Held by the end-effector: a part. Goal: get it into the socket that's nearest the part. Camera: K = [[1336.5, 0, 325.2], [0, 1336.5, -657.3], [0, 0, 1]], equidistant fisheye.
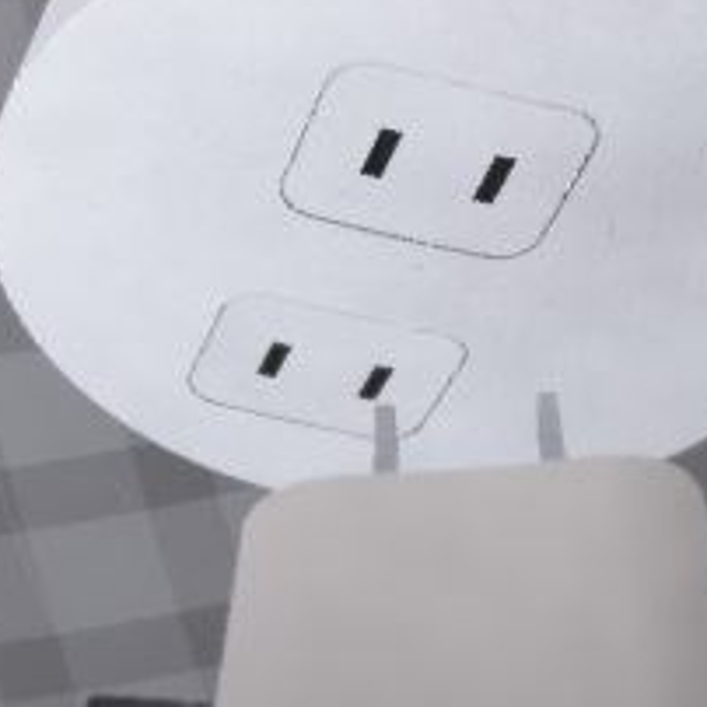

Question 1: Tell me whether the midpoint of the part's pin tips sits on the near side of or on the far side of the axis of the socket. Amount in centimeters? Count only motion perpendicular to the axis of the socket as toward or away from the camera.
Near side, 0.49 cm

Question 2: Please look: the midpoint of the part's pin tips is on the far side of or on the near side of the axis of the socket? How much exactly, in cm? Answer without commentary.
Near side, 0.49 cm

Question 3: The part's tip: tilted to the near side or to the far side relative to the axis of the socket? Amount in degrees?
Far side, 10 degrees

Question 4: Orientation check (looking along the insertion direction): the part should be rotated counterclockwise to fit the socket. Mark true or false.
False

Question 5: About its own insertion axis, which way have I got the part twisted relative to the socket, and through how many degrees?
Counterclockwise, through 24 degrees.

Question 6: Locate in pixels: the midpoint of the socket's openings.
[438, 167]

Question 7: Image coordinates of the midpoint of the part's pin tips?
[467, 423]

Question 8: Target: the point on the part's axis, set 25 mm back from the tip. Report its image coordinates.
[480, 645]

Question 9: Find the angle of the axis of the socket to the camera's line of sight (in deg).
42 degrees

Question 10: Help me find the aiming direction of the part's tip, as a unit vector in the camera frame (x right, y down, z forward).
[0.05, 0.07, 1.00]

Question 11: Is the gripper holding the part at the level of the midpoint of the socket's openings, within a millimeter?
No

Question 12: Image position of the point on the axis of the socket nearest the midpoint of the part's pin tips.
[445, 456]

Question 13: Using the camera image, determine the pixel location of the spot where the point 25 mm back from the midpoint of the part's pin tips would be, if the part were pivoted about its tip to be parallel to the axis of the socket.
[475, 676]

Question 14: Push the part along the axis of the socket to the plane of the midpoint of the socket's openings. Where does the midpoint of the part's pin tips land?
[454, 133]

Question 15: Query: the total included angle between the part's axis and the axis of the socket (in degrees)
10 degrees
